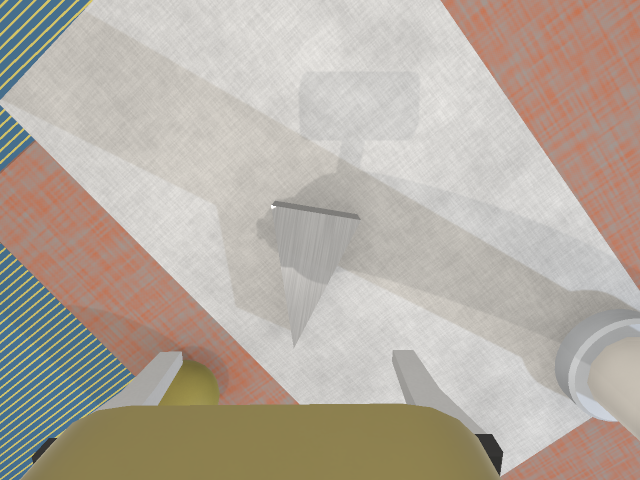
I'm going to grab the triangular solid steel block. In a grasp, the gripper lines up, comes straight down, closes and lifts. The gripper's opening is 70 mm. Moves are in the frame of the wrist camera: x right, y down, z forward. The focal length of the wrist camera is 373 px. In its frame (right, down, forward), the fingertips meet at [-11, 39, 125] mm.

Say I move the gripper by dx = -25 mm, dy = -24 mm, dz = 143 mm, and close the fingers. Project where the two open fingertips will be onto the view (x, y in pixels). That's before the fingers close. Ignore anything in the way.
[220, 261] and [318, 260]

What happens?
A finger hits the triangular solid steel block on the way in.
